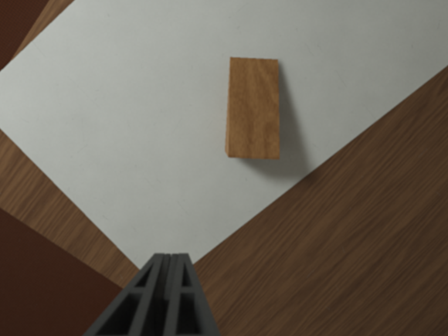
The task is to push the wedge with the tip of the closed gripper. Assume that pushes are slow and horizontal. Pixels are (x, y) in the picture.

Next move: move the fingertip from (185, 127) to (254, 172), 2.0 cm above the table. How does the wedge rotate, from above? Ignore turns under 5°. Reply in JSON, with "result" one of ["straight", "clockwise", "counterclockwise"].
{"result": "counterclockwise"}

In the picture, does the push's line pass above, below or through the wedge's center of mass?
Below it

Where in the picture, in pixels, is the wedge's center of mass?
(251, 120)
